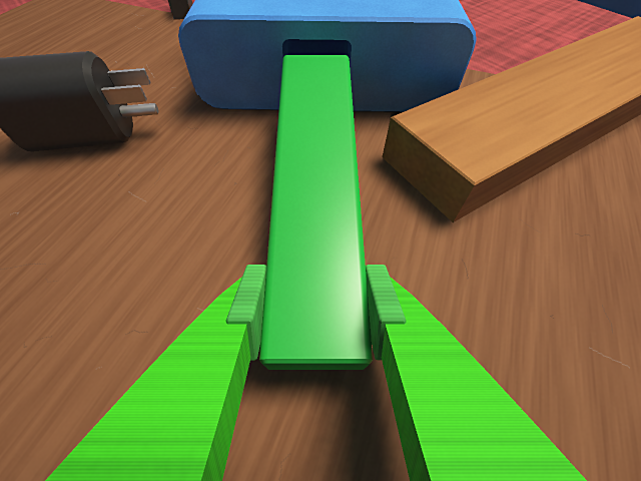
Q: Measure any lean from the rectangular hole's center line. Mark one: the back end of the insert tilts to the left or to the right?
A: right
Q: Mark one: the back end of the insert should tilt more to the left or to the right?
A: left
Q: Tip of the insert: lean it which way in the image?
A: Right
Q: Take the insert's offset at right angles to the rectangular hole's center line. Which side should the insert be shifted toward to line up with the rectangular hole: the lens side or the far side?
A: the lens side
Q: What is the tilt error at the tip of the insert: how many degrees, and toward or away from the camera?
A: 6° toward the camera
